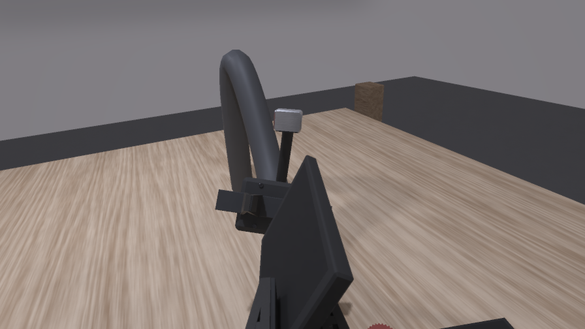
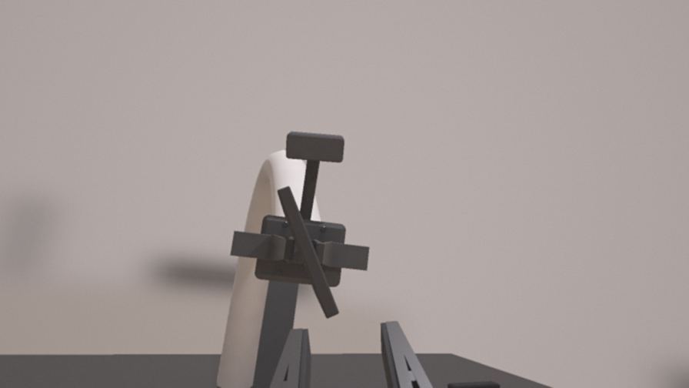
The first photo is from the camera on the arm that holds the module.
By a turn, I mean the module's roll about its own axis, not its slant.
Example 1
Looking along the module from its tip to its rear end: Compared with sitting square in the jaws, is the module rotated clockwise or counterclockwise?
counterclockwise

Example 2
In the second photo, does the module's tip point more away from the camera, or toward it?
toward

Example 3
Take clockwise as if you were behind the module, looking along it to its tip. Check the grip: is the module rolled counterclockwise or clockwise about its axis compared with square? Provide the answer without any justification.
clockwise

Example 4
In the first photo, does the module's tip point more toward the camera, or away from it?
away

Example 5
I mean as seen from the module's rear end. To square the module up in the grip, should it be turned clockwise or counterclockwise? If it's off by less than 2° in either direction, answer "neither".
counterclockwise

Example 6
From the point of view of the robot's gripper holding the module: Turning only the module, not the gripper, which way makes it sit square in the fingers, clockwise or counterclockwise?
counterclockwise
